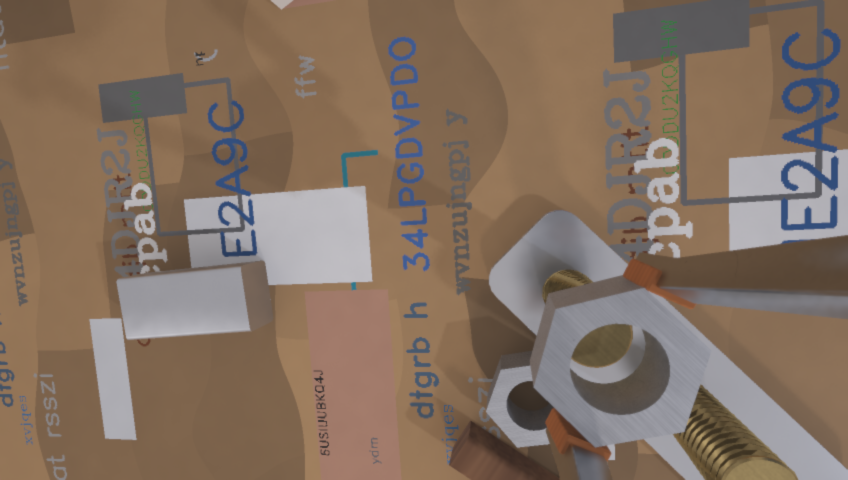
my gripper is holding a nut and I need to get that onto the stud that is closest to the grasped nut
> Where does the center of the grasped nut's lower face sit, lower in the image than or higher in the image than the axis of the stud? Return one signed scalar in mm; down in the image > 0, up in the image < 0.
0.0

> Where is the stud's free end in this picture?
(595, 334)

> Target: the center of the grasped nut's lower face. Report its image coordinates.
(602, 344)

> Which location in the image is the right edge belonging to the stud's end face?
(630, 336)

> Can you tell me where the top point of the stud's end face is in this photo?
(596, 301)

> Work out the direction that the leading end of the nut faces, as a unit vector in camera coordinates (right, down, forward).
[0.18, -0.10, 0.98]

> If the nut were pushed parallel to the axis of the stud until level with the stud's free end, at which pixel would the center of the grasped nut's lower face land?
(595, 334)

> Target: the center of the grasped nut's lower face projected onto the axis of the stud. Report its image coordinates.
(602, 344)

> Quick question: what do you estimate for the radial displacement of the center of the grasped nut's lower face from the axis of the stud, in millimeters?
0.0 mm
